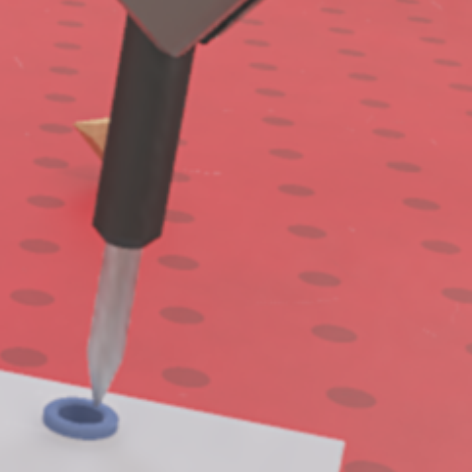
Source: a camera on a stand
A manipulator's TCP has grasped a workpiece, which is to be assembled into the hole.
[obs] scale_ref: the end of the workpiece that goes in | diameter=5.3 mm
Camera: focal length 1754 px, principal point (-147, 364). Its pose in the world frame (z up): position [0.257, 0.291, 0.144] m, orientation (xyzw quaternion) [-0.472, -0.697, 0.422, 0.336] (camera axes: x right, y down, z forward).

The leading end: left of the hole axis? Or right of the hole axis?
right
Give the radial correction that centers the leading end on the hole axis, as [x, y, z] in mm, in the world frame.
[0.3, -2.0, 0.0]
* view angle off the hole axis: 65°
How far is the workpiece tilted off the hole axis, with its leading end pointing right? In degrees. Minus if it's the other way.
-2
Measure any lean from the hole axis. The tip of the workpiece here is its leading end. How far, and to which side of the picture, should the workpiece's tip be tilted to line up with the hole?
2° to the right
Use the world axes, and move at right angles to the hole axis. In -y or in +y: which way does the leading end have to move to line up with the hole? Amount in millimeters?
-y, 2 mm
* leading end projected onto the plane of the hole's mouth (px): (95, 414)
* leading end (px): (96, 406)
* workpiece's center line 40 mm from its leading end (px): (142, 137)
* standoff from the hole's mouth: 1 mm
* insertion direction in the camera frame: [-0.07, 0.91, 0.42]
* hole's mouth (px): (81, 412)
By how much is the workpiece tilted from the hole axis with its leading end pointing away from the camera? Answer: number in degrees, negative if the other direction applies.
-4
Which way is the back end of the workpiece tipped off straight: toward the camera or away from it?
The back end is tipped away from the camera.
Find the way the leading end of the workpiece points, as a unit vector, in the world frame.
[0.08, -0.02, -1.00]
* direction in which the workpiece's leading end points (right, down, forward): [-0.11, 0.93, 0.35]
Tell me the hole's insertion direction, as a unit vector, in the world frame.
[0.00, 0.00, -1.00]
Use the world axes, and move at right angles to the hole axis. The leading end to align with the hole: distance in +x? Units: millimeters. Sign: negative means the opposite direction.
0
